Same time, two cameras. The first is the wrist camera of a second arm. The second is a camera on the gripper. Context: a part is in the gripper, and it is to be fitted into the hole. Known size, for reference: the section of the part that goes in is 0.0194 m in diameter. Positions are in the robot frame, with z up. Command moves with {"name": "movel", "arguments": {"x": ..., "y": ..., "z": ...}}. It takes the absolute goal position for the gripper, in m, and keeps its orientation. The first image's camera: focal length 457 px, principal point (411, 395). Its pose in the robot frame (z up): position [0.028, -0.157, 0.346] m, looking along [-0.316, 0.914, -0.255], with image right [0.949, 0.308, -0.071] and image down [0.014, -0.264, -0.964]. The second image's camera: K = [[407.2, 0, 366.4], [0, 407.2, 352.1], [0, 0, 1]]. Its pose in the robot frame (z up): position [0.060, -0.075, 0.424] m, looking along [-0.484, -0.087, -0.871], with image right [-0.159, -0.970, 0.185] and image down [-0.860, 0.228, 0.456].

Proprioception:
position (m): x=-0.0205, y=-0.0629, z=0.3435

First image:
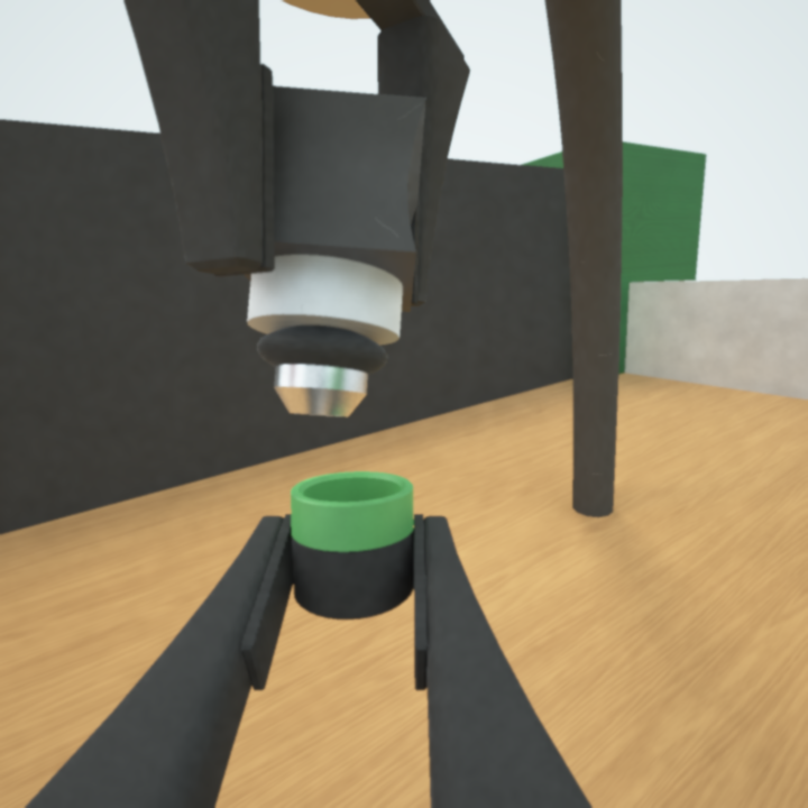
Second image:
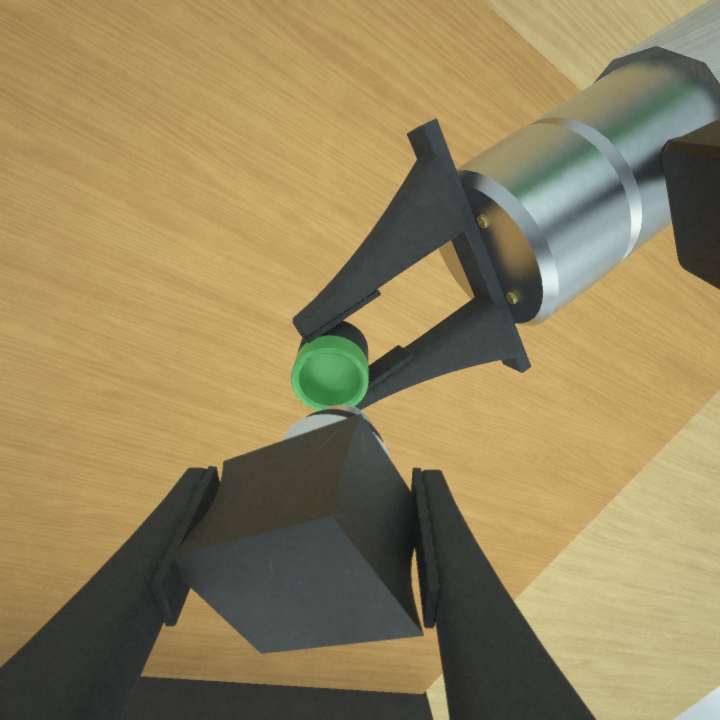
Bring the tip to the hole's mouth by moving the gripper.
{"name": "movel", "arguments": {"x": -0.0161, "y": -0.0598, "z": 0.3258}}
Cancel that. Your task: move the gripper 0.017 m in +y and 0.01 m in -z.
{"name": "movel", "arguments": {"x": -0.0205, "y": -0.0459, "z": 0.3335}}
